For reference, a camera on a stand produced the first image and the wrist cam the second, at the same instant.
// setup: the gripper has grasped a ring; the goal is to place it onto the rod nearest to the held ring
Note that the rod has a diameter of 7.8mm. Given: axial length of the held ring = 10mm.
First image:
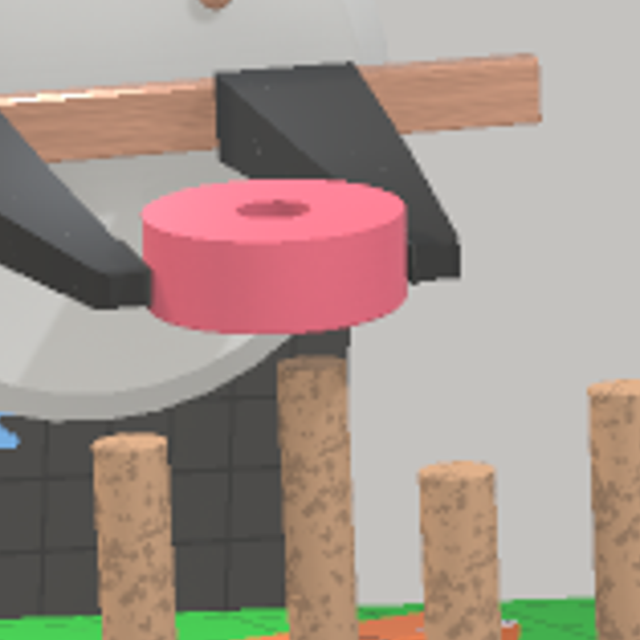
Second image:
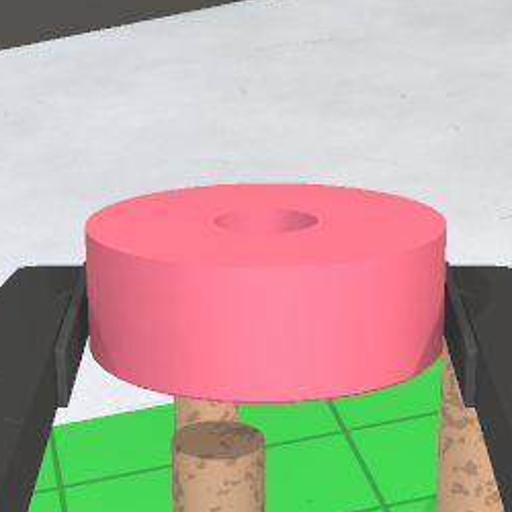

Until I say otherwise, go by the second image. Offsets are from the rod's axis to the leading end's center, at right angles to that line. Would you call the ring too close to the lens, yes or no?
No
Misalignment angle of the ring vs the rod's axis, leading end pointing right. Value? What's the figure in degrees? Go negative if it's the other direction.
0
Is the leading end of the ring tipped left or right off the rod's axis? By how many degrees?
0°
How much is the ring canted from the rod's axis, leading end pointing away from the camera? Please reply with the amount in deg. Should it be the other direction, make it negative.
-3
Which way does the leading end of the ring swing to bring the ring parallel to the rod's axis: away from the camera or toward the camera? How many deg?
3° away
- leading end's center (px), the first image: [276, 301]
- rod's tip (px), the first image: [311, 363]
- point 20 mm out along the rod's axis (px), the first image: [303, 186]
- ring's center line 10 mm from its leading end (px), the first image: [273, 213]
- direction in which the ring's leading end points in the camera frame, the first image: [0.01, 0.97, 0.22]
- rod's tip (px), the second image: [218, 439]
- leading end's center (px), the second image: [266, 344]
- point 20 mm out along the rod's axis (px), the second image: [215, 206]
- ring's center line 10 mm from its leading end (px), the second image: [265, 225]
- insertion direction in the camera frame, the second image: [0.00, 0.95, 0.32]
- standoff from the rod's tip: 7.8 mm
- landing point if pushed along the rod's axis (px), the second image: [266, 430]
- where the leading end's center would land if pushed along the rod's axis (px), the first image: [279, 370]
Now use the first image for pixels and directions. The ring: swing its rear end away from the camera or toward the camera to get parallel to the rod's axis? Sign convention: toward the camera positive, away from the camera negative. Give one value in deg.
-3
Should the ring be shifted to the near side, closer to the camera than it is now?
No
